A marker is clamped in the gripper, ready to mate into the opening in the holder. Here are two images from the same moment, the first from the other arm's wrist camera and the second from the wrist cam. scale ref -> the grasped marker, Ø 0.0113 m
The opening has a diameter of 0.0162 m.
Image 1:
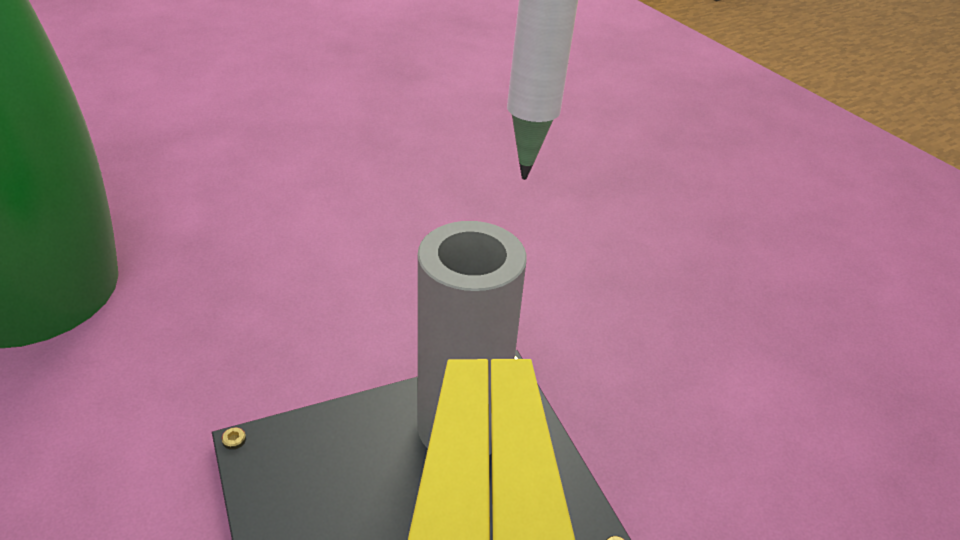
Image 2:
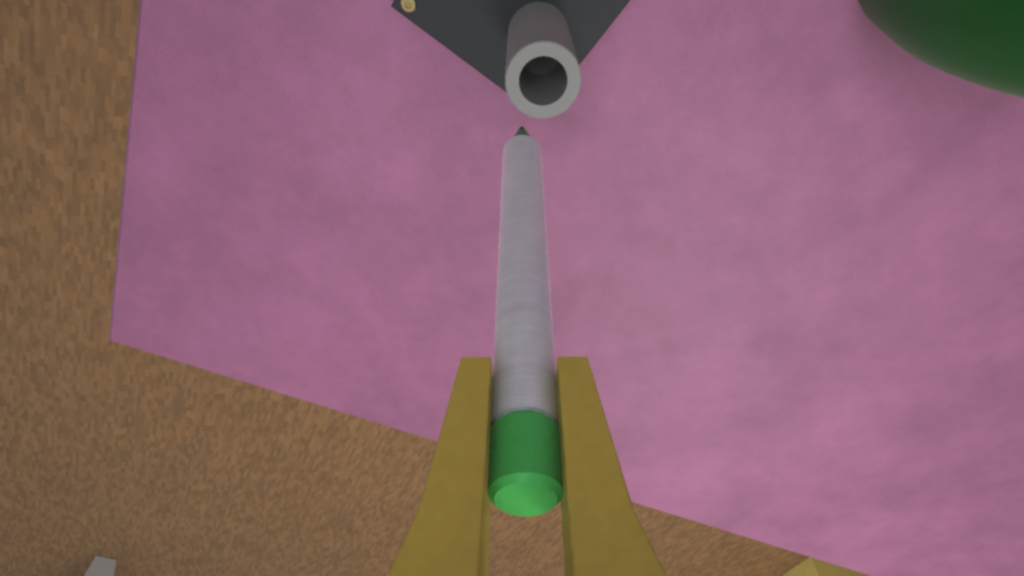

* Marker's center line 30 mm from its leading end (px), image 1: (541, 49)
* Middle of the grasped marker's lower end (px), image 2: (521, 128)

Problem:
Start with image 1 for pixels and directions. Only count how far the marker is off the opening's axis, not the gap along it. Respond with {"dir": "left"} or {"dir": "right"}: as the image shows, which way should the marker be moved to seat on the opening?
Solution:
{"dir": "left"}

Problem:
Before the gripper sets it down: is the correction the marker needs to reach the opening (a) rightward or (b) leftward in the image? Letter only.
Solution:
b
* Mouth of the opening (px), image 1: (472, 252)
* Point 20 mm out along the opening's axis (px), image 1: (476, 182)
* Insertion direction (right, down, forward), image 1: [-0.05, 0.76, 0.65]
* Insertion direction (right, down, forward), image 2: [0.01, -0.59, 0.81]
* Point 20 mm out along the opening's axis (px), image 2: (545, 101)
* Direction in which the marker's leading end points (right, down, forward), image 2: [0.01, -0.64, 0.77]
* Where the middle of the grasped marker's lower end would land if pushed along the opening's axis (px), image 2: (521, 107)
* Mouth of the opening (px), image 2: (543, 81)
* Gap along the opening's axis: 18.8 mm
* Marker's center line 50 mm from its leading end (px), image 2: (522, 213)
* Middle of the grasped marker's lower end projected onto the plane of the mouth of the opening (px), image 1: (517, 244)
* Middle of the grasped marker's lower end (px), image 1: (524, 178)

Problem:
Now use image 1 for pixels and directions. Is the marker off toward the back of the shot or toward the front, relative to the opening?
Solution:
Toward the back

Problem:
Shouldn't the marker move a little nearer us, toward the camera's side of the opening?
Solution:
Yes

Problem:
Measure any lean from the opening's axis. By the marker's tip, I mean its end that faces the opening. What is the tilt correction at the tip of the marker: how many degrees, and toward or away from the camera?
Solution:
3° away from the camera
